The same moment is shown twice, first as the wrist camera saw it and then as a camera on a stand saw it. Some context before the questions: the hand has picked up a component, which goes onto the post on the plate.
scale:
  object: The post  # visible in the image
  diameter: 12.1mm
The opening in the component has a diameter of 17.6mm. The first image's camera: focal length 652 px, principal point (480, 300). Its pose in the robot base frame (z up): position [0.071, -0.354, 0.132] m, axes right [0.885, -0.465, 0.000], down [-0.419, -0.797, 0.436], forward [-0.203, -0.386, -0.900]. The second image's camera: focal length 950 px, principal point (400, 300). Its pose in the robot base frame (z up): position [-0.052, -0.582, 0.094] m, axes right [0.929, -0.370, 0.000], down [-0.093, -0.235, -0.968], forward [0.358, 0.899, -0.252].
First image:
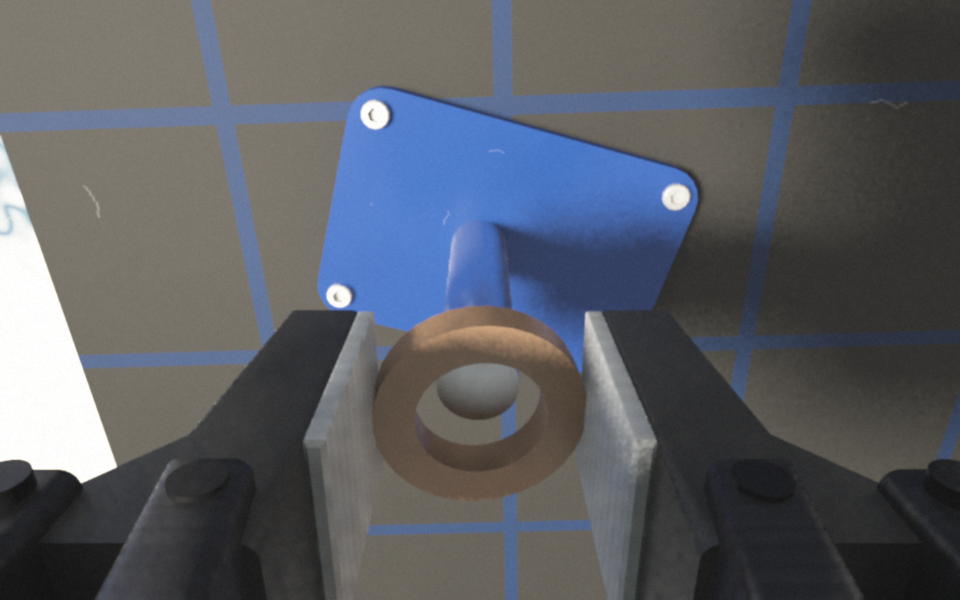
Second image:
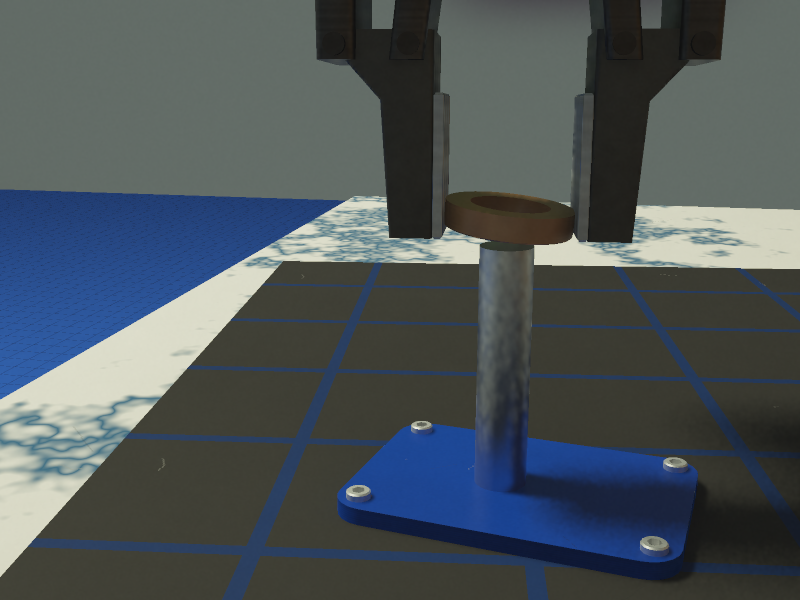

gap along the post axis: 0.4 cm
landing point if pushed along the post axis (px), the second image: (506, 245)
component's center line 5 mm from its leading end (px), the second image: (510, 206)
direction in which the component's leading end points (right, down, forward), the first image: [-0.10, -0.46, 0.88]
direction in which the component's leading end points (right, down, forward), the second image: [-0.09, 0.95, 0.29]
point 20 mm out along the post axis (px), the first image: (477, 481)
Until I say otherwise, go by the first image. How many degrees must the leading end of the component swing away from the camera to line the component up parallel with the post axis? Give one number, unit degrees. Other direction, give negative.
2
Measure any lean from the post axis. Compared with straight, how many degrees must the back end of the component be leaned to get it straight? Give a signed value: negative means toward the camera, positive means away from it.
-2°
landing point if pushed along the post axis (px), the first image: (477, 381)
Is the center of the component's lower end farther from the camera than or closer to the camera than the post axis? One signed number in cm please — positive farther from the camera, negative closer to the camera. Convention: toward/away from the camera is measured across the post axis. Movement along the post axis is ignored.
-0.1
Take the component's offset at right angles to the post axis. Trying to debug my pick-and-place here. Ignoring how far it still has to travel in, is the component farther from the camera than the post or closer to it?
Closer
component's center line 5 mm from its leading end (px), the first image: (481, 417)
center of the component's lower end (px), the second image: (507, 229)
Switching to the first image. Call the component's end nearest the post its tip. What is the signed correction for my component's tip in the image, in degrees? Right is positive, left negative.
6°
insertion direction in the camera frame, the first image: [0.00, -0.44, 0.90]
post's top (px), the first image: (478, 385)
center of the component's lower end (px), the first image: (477, 395)
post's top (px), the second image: (507, 245)
